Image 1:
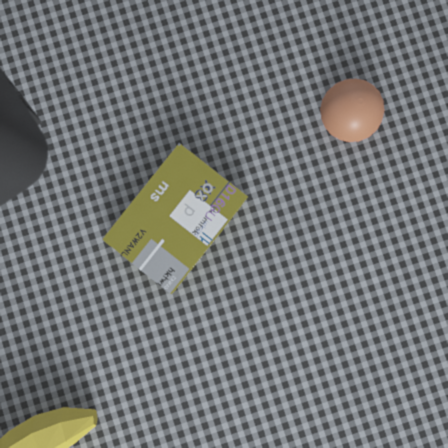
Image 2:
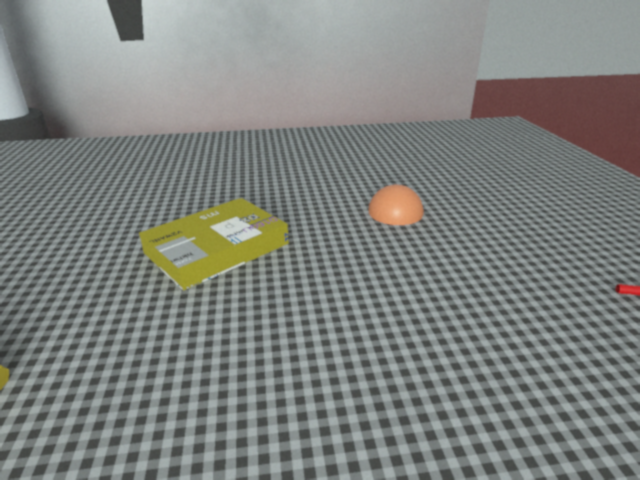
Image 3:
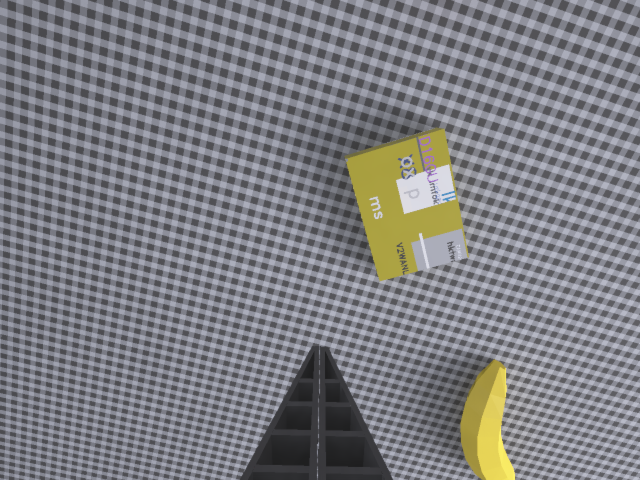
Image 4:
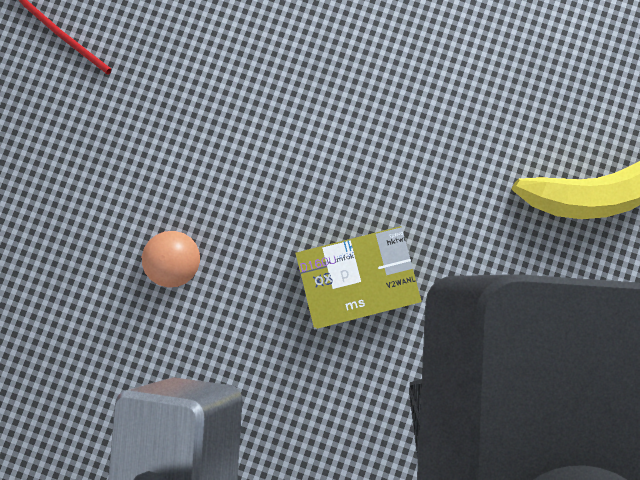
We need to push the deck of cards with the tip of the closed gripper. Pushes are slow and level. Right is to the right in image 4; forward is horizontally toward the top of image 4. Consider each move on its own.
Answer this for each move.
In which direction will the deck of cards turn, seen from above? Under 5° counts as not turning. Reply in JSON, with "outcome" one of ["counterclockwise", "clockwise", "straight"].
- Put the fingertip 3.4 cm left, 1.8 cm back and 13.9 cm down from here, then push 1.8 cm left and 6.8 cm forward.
{"outcome": "clockwise"}
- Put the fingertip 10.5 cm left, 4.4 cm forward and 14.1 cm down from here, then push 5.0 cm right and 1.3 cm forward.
{"outcome": "straight"}
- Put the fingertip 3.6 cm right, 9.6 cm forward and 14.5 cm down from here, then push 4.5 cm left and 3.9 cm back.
{"outcome": "clockwise"}
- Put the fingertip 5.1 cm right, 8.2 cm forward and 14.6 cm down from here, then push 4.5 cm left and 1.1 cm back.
{"outcome": "straight"}
